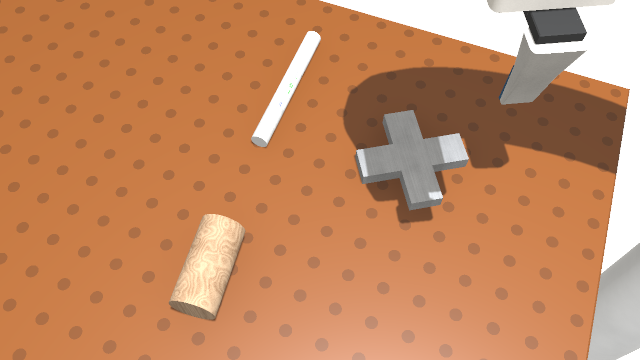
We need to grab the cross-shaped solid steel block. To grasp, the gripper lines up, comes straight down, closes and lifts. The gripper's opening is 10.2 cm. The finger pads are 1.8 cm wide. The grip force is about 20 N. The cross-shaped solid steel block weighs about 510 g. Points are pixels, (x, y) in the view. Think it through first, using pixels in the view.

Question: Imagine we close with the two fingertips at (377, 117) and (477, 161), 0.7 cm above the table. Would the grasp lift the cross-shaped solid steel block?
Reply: Way in: clear.
The fingers overlap it by 0.6 cm from their tips.
Width at the pads: 8.8 cm
Once gripped, the pads press on it head-on.
Weight: about 510 g
Center of mass: (411, 158), 2.6 cm horizontally from the middle of where it's gripped
The pads can hold that.
Answer: Yes.
